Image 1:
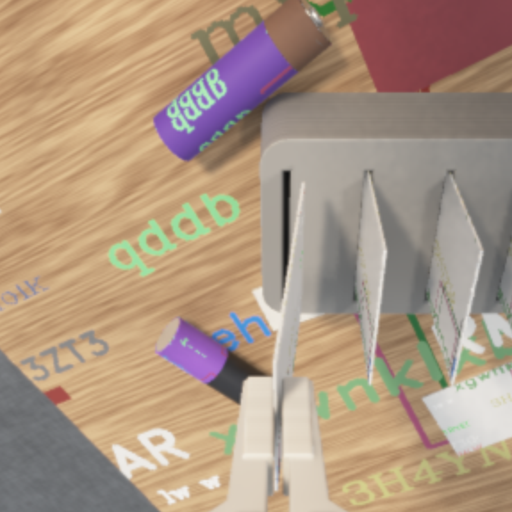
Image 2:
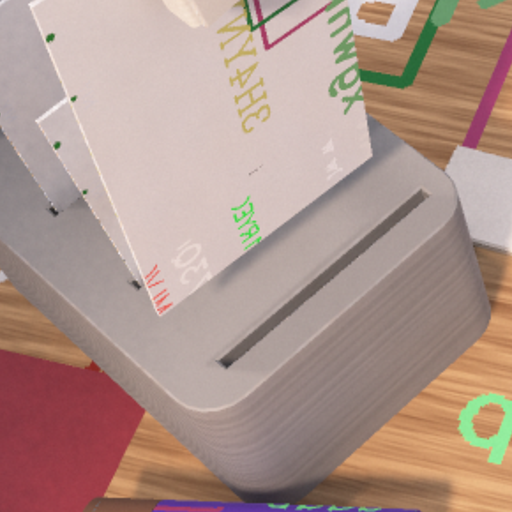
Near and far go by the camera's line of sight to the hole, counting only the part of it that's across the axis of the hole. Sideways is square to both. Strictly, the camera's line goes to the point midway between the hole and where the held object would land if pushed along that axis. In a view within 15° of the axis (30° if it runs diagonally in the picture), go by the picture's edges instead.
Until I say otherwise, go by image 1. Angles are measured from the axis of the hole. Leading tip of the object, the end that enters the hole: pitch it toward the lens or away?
Away
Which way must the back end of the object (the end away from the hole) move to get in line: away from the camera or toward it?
Toward it
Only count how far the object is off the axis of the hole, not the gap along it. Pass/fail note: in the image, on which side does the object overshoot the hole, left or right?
Right
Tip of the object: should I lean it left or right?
Left.
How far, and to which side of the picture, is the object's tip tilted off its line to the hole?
6° to the right
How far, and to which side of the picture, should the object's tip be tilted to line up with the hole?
6° to the left
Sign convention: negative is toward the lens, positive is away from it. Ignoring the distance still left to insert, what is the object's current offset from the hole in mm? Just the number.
-5.2
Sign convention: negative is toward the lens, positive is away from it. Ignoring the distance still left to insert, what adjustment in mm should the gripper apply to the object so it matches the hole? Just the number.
5.2
